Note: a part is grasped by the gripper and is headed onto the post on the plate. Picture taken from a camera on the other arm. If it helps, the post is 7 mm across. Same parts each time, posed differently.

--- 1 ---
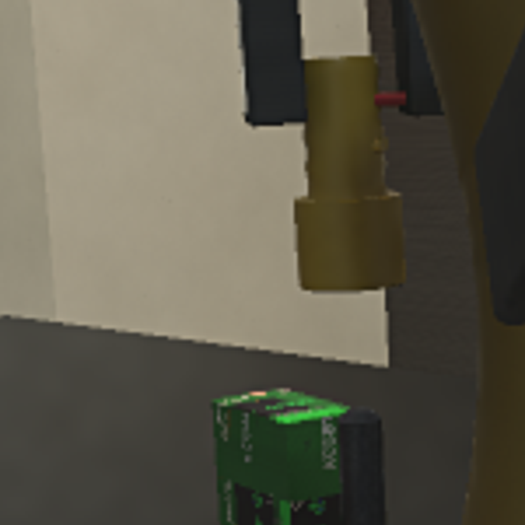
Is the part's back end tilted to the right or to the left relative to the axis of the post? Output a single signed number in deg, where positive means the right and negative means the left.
0

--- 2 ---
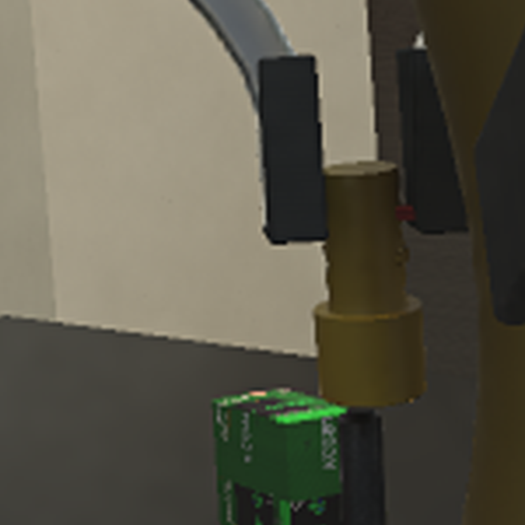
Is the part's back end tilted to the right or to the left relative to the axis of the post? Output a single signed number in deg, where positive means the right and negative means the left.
0

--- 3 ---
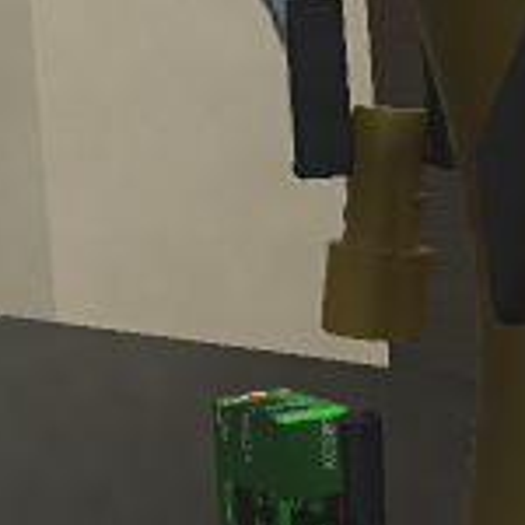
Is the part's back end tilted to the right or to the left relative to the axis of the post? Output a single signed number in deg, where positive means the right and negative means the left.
8

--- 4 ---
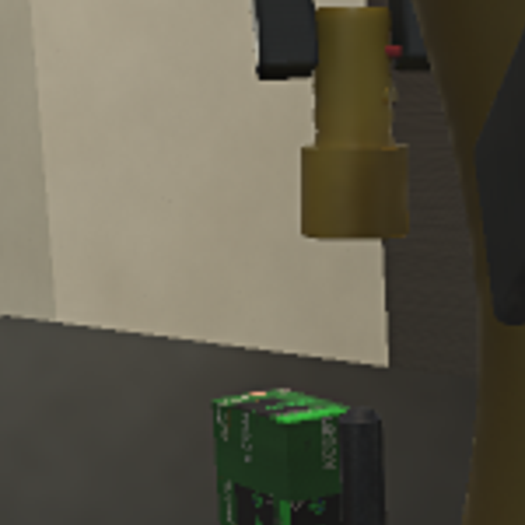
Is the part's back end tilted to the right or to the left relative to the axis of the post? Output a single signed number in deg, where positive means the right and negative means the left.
3
